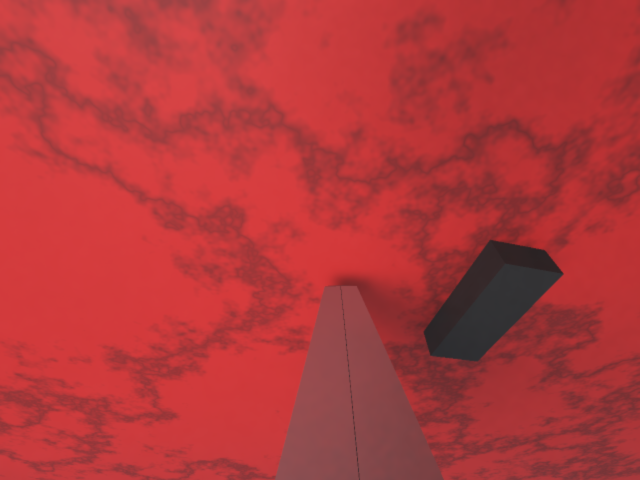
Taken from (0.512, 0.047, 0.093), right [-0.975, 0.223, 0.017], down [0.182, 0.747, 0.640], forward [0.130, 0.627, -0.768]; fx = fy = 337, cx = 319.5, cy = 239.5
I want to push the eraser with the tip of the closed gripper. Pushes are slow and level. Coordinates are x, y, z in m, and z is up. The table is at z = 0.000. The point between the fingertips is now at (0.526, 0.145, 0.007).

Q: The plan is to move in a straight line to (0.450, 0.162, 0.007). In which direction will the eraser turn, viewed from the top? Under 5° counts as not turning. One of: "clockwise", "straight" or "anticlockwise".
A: clockwise

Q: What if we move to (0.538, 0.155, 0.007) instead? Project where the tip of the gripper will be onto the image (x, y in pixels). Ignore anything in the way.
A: (313, 316)
